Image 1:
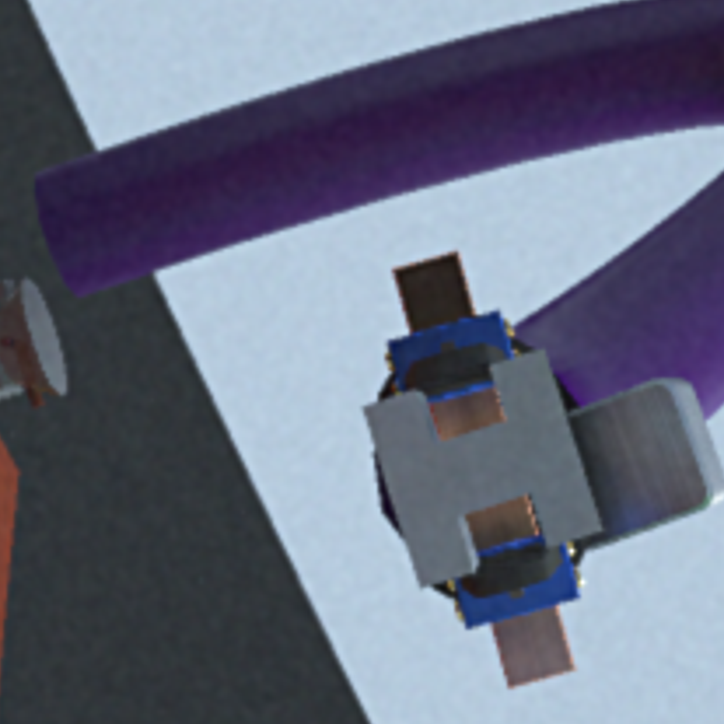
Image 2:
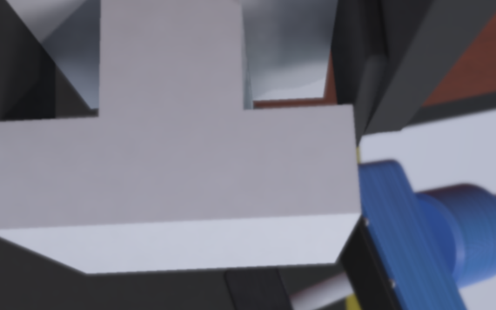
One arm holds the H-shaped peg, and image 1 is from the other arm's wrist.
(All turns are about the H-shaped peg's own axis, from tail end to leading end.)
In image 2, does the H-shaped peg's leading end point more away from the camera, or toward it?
away
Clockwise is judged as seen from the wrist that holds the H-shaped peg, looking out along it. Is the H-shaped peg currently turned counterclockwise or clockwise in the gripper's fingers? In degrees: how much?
2° clockwise
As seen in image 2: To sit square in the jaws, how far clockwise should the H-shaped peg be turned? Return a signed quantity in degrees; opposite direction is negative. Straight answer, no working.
-2
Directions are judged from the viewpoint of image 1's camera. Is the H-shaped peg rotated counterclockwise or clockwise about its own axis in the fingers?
counterclockwise
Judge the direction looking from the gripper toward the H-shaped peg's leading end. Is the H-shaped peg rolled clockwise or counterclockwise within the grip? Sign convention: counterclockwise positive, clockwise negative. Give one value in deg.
-2
